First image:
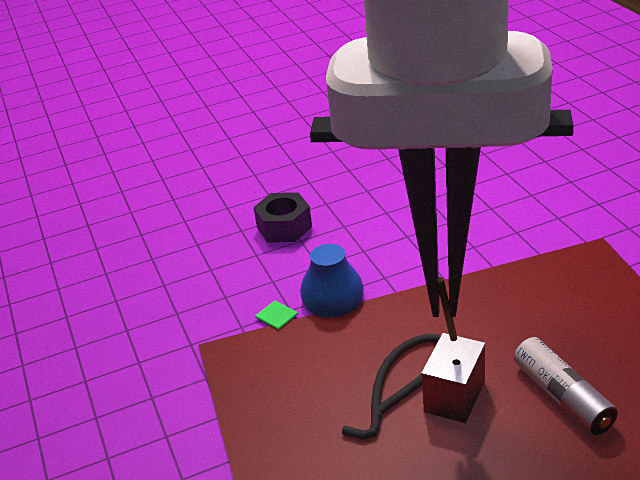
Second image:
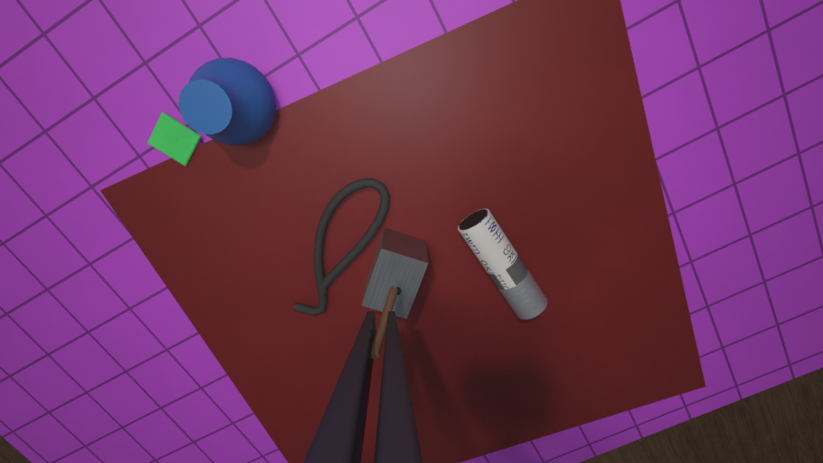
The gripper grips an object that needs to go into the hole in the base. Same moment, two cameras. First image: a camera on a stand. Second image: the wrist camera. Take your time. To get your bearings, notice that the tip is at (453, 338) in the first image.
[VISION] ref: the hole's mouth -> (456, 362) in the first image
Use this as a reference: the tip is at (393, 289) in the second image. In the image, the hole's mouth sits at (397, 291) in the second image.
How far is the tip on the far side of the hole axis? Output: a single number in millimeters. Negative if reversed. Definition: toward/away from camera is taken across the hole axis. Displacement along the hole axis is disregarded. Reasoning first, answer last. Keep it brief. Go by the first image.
The first image: tip at (453, 338), hole at (456, 362)
The second image: tip at (393, 289), hole at (397, 291)
Let g be the gap along the axis, d the offset away from the first image's camera, and s the offset to the right in the first image
s ≈ -1.2 mm
In the first image it looks 13.7 mm out along the axis: 0.72 g + 0.7 d = 13.7
In the second image it looks -0.5 mm out along the axis: 0.48 g - 0.88 d - 0.07 s = -0.5
Solving: g = 12.0 mm, d = 7.2 mm
Answer: 7.2
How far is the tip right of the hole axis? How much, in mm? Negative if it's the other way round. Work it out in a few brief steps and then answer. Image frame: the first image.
Tip at (453, 338), hole at (456, 362)
Gap along the axis ≈ 12.1 mm
Pushed straight in, it lands at (454, 353)
Its miss has a component of 2.1 px left
Scale that way ≈ 1.71 px/mm
Offset = 2.1 / 1.71 = 1.2 mm
Answer: -1.2
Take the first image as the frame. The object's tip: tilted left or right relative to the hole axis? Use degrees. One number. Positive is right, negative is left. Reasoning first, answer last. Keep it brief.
Tip at (453, 338)
30 mm back along its center line: (445, 303)
If it were straight, that would be at (453, 299)
The difference has a component of 7.5 px left
At about 1.78 px/mm, that's 7.5 / 1.78 = 4.2 mm
Its back end leans asin(4.2 / 30) = 8° that way, so its tip points right
Answer: 8
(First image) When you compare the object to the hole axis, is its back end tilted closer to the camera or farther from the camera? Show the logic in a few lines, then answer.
If it were straight, the object would be seen about 47° from end-on
It's seen about 43° from end-on
Its back end leans 47 - 43 = 4° closer to the camera, so its tip points farther from the camera
Answer: Closer
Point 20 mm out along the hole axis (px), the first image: (455, 336)
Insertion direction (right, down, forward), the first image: [0.10, 0.80, 0.59]
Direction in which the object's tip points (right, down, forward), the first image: [0.25, 0.74, 0.63]
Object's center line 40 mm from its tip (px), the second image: (378, 340)
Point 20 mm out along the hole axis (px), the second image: (396, 310)
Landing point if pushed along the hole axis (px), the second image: (394, 279)
